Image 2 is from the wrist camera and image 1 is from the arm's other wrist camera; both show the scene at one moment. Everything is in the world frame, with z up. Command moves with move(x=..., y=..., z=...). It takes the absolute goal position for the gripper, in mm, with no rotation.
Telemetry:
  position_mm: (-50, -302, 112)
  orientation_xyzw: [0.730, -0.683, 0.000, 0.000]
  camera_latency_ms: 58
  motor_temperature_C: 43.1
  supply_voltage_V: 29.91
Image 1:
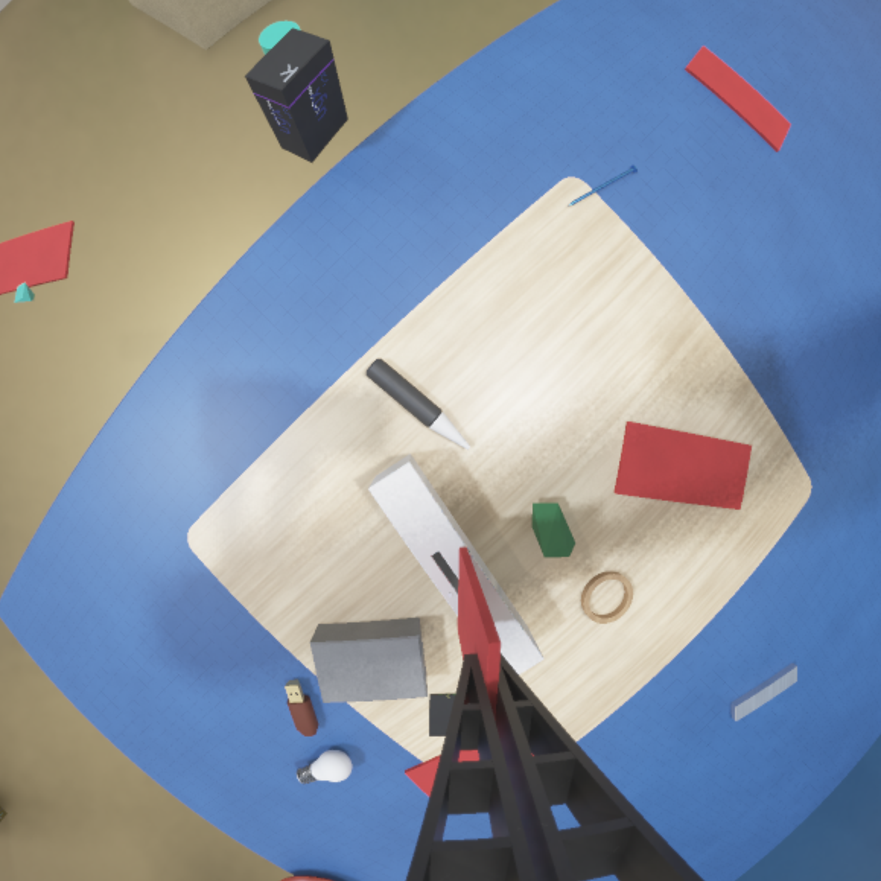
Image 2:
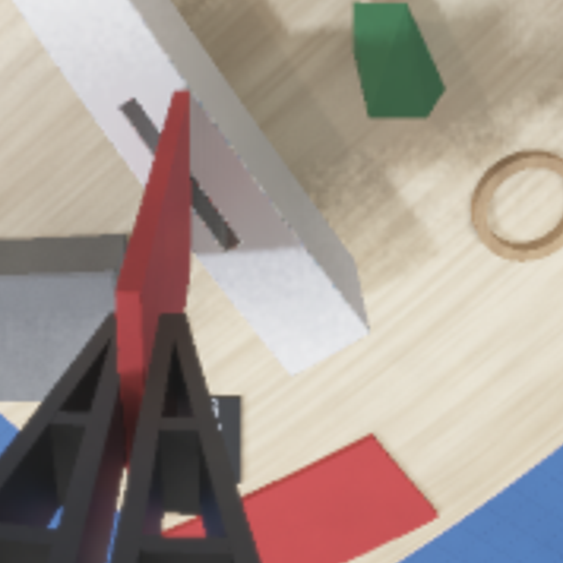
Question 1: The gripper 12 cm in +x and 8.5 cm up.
move(x=70, y=-302, z=197)

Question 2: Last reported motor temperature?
43.1 C
